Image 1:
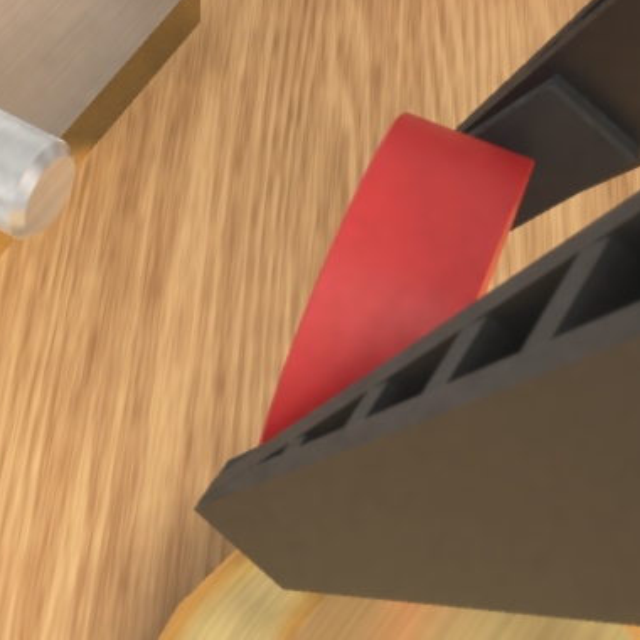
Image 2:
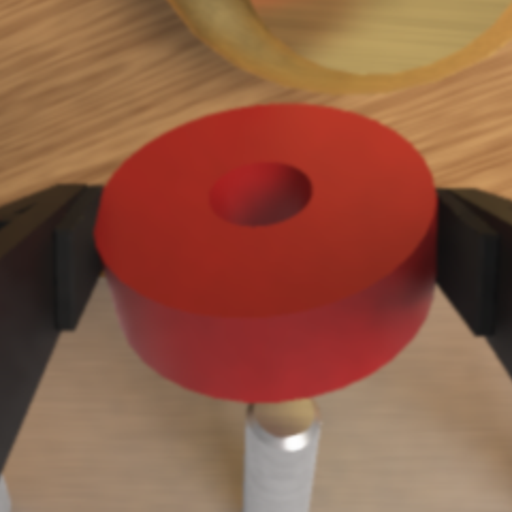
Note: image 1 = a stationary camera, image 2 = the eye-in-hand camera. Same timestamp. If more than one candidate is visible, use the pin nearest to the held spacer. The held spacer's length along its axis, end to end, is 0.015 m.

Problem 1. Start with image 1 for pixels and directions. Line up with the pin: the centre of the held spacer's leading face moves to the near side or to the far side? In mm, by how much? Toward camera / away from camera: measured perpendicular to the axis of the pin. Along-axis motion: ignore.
near side, 1.3 mm
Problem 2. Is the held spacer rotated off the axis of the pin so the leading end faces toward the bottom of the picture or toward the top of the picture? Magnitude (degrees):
down, 4°
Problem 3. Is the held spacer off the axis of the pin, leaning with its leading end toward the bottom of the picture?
yes
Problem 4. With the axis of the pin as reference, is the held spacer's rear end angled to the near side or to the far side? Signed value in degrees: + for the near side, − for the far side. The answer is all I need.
-9
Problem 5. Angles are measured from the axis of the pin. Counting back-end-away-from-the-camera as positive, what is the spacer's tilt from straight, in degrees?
9 degrees
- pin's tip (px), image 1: [50, 194]
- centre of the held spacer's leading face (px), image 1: [330, 303]
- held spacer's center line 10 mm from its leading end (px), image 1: [414, 339]
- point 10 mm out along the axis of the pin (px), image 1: [119, 230]
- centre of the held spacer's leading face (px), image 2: [271, 273]
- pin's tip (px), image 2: [284, 410]
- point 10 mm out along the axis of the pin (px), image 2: [287, 376]
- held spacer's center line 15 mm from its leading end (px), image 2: [260, 192]
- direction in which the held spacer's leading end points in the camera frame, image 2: [0.14, 0.83, 0.53]
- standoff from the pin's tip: 36.1 mm
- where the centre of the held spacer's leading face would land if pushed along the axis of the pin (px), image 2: [263, 414]
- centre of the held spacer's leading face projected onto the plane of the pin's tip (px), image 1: [67, 171]
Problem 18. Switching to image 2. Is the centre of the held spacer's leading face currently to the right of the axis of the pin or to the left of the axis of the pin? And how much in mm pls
left, 3.5 mm
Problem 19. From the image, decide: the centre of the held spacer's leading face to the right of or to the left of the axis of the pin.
left
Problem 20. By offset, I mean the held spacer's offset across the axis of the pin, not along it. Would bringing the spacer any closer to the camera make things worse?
Yes
